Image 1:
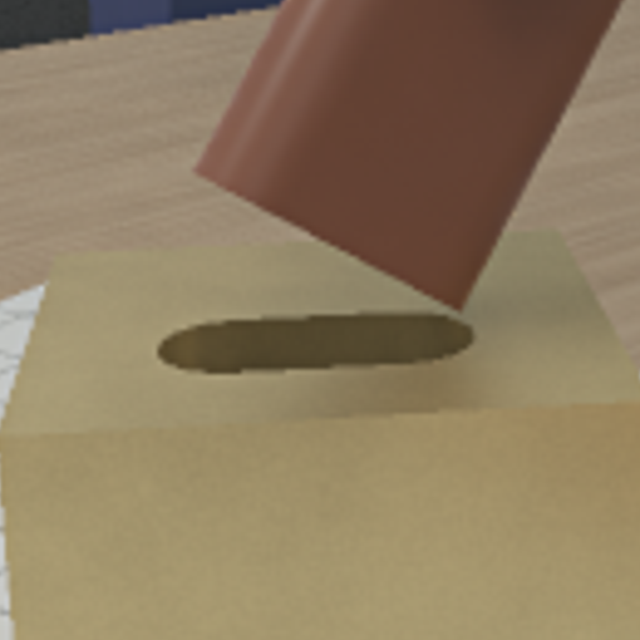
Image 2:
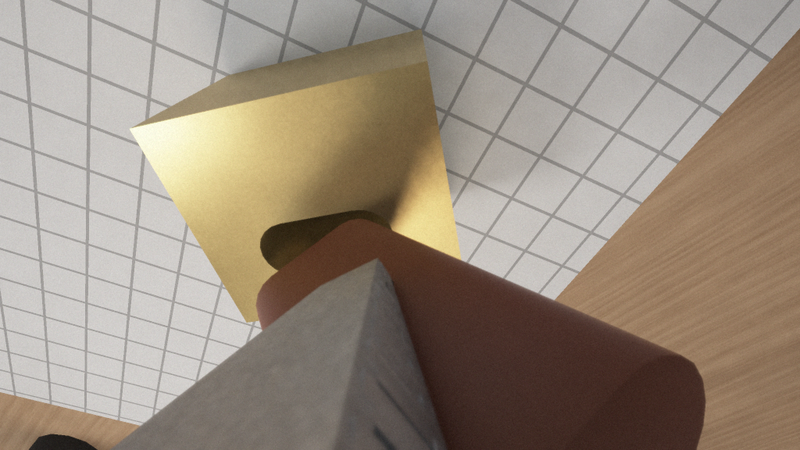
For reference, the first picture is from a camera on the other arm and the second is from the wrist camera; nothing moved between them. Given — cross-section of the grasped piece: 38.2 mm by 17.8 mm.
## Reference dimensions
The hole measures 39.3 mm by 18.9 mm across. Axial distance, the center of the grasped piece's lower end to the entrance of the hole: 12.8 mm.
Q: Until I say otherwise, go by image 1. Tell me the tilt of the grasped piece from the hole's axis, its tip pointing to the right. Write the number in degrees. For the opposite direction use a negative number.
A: -30

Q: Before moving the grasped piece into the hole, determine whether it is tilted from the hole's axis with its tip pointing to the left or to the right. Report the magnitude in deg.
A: 30° left

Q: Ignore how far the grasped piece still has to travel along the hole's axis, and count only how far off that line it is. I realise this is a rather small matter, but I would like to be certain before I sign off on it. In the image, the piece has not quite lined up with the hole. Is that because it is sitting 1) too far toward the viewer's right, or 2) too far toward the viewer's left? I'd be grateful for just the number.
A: 1

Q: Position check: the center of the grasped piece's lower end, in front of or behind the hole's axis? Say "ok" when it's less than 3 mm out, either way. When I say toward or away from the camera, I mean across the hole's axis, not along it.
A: ok

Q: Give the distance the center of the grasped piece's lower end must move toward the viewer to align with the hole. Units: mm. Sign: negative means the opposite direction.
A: -1

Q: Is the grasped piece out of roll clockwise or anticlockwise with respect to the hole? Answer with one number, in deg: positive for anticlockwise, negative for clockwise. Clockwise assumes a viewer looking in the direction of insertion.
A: 16

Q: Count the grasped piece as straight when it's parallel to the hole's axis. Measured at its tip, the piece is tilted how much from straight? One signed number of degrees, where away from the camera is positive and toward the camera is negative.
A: -17°

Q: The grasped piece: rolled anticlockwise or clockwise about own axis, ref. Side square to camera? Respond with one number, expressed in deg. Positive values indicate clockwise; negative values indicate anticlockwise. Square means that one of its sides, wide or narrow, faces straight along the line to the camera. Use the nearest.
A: -22
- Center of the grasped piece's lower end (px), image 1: x=329, y=243
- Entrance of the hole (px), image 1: x=316, y=341
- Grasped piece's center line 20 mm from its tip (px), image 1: x=405, y=98
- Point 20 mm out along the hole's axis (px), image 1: x=310, y=185
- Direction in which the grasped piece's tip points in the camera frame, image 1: [-0.46, 0.88, -0.06]
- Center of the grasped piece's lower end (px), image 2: x=326, y=276
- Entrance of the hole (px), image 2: x=326, y=244
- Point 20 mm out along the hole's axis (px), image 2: x=311, y=292
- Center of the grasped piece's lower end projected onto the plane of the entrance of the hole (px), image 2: x=334, y=247
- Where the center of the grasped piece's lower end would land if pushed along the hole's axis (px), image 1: x=333, y=344
